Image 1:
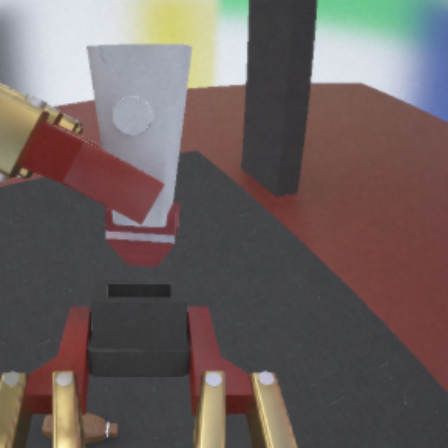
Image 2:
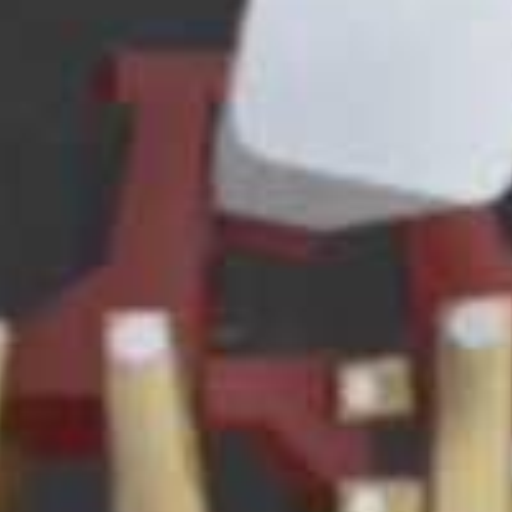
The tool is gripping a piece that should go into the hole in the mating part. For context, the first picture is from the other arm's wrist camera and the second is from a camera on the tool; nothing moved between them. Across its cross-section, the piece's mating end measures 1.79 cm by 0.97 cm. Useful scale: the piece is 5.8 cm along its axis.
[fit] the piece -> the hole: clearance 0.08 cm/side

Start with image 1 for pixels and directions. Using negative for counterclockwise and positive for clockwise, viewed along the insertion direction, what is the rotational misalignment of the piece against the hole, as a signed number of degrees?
+12°
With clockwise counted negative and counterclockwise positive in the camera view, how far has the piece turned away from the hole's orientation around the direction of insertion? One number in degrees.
-12°
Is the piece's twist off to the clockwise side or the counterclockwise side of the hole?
clockwise
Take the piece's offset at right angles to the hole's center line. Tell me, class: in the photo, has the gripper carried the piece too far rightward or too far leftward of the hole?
It has carried it too far rightward.
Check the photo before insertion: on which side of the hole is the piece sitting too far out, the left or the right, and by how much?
The right, 1.3 mm
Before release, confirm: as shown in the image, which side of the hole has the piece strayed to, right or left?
Right
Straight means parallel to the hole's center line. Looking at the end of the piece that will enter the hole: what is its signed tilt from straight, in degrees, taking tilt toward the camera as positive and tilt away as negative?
-8°
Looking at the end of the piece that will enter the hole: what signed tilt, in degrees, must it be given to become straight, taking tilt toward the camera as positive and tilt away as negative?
8°
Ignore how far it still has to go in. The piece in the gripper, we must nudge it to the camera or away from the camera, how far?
Away from the camera, 10.1 mm.
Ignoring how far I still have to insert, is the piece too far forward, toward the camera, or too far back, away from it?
It's too far forward.
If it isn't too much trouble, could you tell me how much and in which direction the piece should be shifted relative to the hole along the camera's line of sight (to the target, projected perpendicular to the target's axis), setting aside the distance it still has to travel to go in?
10.1 mm away from the camera
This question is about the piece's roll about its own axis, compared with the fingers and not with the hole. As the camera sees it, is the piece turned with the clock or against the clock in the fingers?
with
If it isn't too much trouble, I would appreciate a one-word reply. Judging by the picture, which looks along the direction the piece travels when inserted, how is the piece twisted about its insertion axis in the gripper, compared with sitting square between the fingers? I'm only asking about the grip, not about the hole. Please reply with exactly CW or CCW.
CW
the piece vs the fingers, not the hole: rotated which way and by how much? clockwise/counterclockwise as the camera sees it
clockwise, 12°
